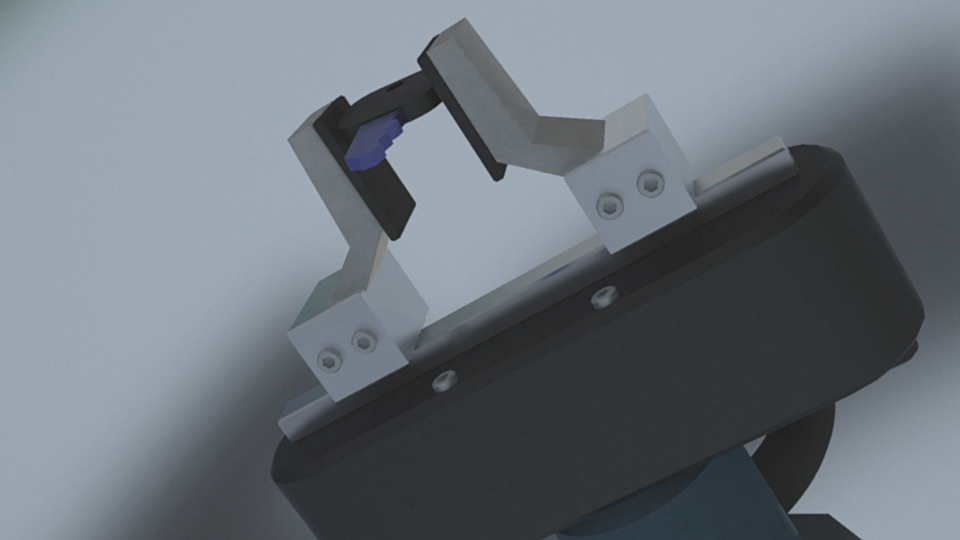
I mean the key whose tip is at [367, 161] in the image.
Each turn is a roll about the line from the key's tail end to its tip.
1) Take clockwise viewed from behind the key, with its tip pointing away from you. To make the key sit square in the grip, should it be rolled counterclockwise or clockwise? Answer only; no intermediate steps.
clockwise
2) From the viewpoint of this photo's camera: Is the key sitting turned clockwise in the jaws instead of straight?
yes
